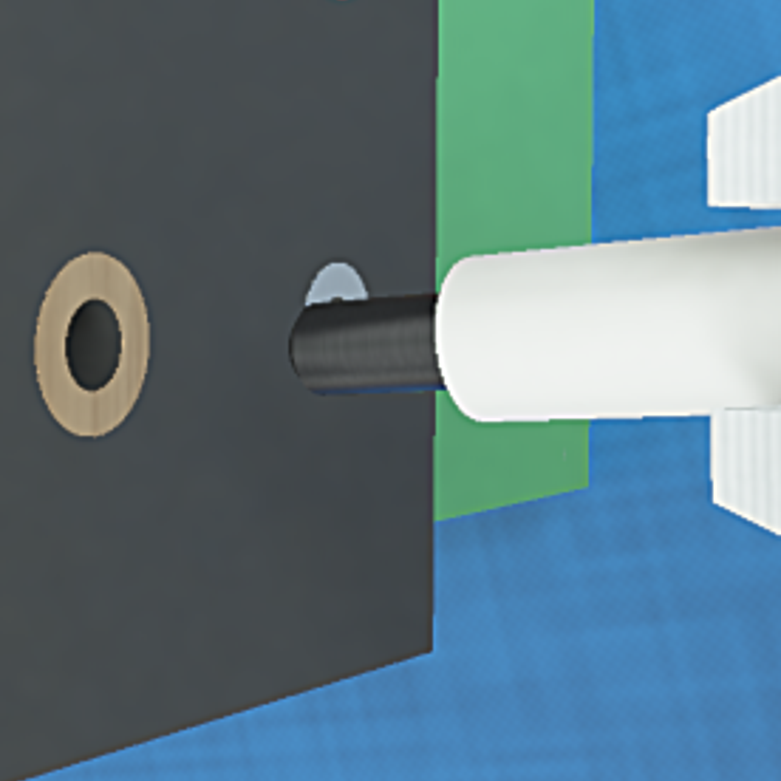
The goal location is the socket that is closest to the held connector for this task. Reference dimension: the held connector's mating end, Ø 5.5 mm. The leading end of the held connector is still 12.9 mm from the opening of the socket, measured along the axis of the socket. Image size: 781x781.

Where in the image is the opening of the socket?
(93,344)

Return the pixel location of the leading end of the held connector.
(307,349)

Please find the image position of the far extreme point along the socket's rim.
(121,346)

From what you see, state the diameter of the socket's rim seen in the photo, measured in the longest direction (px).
93 px

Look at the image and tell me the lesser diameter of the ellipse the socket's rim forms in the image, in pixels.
57 px

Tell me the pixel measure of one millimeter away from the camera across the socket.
9.8

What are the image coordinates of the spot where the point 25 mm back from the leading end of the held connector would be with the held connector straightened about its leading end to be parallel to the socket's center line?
(749,373)

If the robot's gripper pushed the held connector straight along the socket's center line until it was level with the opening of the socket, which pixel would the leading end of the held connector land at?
(129,339)

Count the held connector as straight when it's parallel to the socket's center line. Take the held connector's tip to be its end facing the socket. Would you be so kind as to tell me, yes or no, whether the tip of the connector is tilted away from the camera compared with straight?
Yes

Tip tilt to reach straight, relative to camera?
2.3° toward the camera.

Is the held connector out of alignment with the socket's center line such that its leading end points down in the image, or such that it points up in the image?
down

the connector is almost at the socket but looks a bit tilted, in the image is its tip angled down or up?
its tip is angled down.

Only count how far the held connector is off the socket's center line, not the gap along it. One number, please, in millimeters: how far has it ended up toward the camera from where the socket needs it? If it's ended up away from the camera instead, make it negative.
-4 mm

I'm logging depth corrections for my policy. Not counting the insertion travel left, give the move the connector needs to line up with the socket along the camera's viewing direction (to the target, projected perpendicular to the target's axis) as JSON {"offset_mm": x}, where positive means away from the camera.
{"offset_mm": -4}
